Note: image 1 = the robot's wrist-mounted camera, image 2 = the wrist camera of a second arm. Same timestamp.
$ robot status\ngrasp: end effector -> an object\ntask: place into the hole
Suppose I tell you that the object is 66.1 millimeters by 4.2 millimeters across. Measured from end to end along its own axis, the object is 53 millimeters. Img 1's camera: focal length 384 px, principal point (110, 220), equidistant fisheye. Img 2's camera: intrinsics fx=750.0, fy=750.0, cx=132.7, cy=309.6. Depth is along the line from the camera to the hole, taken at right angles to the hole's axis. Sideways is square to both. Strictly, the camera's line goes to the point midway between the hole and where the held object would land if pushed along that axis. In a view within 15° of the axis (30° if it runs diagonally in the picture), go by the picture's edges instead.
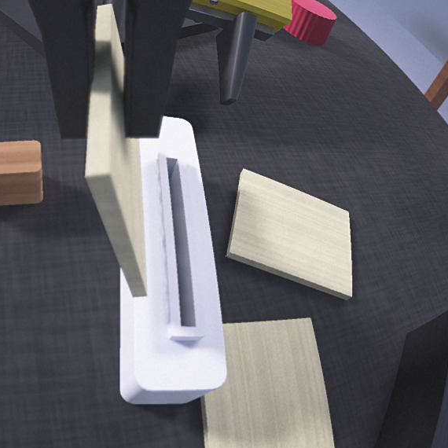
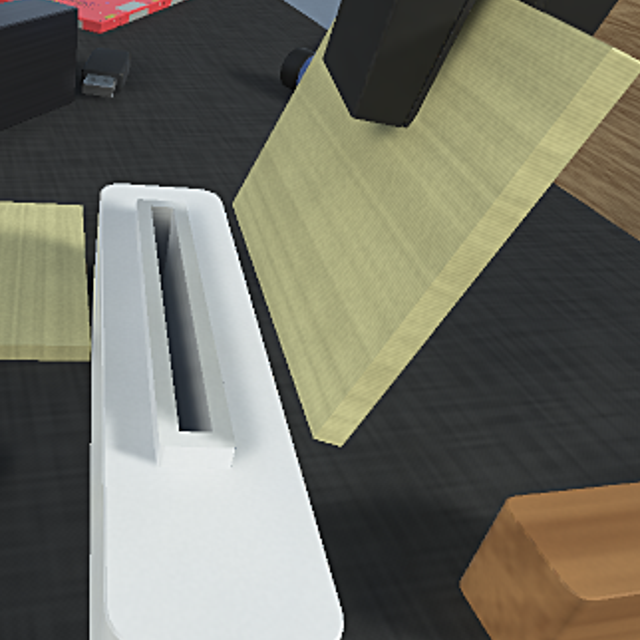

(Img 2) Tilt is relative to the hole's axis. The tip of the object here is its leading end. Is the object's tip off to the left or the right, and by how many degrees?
The left, 17°
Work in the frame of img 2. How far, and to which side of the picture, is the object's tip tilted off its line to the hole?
17° to the left
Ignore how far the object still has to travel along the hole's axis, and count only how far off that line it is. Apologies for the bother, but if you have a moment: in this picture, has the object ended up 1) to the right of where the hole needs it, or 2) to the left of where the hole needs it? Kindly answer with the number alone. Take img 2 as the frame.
1
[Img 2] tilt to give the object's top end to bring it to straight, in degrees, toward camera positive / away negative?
+5°
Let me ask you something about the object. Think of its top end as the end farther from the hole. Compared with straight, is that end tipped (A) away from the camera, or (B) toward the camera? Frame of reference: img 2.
A
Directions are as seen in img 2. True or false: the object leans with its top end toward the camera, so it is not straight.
False
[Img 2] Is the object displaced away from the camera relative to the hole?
No
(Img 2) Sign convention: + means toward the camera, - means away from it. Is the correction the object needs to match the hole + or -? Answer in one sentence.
The correction is -.
